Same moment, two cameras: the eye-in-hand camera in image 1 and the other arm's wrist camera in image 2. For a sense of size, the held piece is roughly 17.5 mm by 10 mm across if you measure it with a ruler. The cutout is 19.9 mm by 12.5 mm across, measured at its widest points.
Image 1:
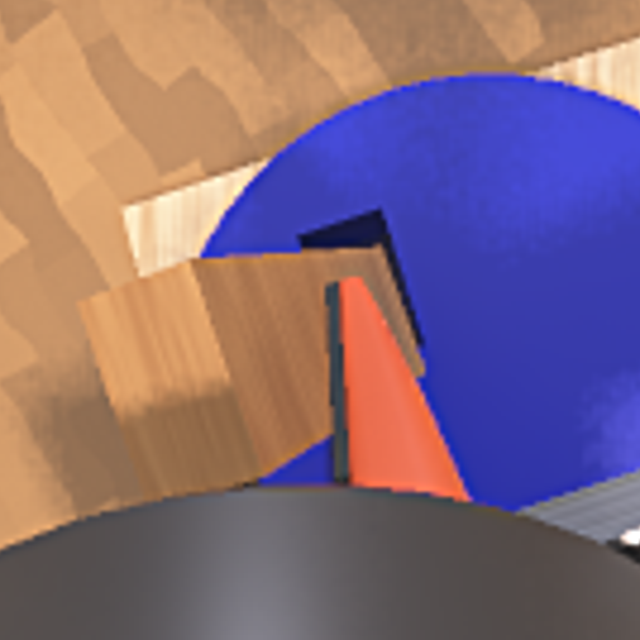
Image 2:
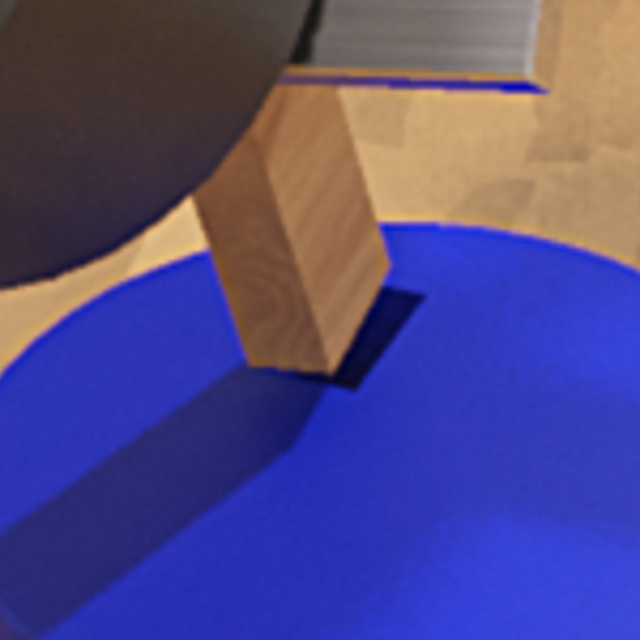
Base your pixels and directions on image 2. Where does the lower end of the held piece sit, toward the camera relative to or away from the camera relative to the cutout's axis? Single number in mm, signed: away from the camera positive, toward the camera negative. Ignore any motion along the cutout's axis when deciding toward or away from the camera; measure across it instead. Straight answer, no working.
-5.1
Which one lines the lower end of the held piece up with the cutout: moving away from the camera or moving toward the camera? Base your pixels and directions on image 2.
Away
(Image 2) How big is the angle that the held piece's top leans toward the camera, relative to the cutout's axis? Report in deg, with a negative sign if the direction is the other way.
4
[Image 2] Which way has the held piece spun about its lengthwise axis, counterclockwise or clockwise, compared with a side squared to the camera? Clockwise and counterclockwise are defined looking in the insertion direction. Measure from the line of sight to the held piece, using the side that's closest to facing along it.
Clockwise
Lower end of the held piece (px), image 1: (368, 322)
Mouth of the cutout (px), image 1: (359, 289)
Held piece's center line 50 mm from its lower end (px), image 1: (255, 359)
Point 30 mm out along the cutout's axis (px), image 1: (327, 250)
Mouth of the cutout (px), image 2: (341, 330)
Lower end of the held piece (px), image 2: (320, 315)
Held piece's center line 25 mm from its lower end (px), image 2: (262, 134)
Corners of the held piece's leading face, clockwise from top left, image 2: (309, 260), (391, 266), (332, 372), (248, 365)
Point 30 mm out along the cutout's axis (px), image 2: (329, 97)
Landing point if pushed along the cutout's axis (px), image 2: (322, 358)
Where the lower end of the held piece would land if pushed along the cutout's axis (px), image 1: (373, 327)
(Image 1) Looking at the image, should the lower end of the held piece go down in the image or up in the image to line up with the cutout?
Up
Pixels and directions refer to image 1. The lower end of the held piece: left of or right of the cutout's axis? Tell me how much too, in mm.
Right, 1.8 mm
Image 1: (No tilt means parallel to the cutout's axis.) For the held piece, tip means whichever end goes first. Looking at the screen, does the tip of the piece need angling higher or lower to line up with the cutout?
Lower
